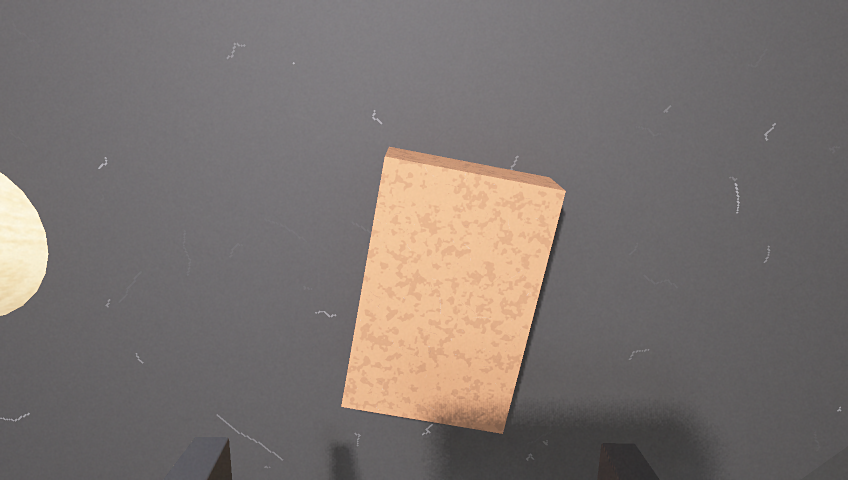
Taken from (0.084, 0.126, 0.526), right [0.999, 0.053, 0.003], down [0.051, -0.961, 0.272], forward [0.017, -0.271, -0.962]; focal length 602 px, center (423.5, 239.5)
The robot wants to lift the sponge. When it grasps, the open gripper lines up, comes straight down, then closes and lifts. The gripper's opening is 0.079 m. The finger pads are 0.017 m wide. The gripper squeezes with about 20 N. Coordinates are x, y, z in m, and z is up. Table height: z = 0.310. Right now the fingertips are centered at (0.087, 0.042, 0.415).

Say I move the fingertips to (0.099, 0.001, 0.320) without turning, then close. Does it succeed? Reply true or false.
false

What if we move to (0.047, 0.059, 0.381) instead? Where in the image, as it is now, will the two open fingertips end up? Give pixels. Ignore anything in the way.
(116, 325) and (419, 330)

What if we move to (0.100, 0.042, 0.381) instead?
(318, 392) and (609, 396)

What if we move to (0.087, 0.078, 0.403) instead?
(243, 294) and (603, 300)

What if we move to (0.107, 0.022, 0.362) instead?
(353, 420) and (607, 424)

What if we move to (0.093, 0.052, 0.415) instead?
(259, 431) and (632, 437)

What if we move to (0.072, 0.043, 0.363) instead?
(235, 352) and (500, 356)

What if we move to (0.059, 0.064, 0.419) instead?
(82, 381) and (480, 388)

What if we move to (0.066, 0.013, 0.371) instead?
(209, 454) and (474, 458)
